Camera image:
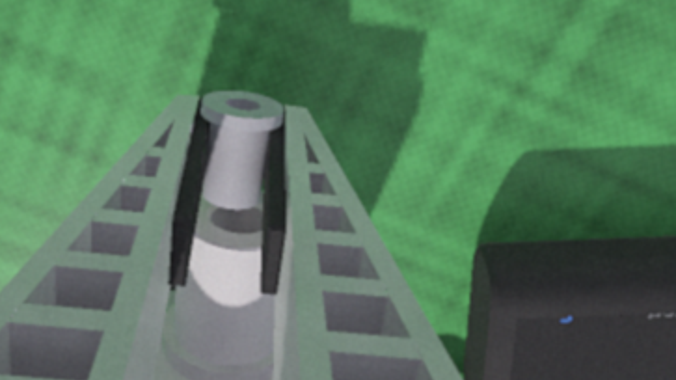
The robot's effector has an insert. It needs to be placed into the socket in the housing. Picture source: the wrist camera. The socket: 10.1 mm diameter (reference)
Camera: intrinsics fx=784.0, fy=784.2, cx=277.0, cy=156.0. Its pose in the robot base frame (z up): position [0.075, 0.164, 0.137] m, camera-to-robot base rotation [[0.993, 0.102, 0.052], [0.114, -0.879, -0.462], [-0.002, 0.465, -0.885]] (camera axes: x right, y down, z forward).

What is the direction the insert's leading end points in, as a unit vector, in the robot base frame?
[-0.03, -1.00, 0.10]

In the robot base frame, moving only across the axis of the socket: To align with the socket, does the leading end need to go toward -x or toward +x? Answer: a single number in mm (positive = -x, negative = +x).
-2

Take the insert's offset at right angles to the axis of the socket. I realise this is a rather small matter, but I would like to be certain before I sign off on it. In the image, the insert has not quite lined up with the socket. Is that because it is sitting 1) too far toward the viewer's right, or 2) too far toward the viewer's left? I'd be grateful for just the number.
2

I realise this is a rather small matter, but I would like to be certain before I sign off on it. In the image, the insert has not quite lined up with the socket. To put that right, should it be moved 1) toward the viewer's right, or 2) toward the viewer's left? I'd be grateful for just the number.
1

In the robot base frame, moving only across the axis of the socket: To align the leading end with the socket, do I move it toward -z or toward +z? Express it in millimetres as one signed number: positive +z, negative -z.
-4

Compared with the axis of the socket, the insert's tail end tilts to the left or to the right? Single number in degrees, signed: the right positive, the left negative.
1

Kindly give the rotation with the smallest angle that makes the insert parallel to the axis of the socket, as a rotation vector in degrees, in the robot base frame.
[5, 0, 1]

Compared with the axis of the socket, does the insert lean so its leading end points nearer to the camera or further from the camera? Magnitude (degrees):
nearer, 6°

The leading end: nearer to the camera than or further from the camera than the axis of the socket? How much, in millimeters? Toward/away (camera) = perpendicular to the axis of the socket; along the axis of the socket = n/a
nearer, 4 mm

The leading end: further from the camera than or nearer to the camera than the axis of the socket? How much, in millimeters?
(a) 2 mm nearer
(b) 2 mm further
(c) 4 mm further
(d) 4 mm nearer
d

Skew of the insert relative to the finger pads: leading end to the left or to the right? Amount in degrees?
left, 1°

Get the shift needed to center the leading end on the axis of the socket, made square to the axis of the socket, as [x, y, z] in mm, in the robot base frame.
[1.9, 0.0, -3.7]

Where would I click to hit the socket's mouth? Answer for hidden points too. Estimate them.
[240, 215]

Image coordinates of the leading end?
[231, 195]

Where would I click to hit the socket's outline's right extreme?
[268, 218]

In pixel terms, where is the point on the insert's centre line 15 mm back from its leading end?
[242, 111]

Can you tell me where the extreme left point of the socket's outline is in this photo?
[211, 212]

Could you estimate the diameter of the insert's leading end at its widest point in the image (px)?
57 px

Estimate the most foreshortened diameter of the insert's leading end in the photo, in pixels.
24 px

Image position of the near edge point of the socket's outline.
[238, 231]

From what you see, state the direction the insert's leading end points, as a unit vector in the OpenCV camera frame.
[-0.14, 0.92, 0.37]

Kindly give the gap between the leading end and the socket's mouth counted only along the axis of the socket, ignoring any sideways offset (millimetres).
6 mm

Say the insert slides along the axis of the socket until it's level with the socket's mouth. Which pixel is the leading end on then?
[228, 226]
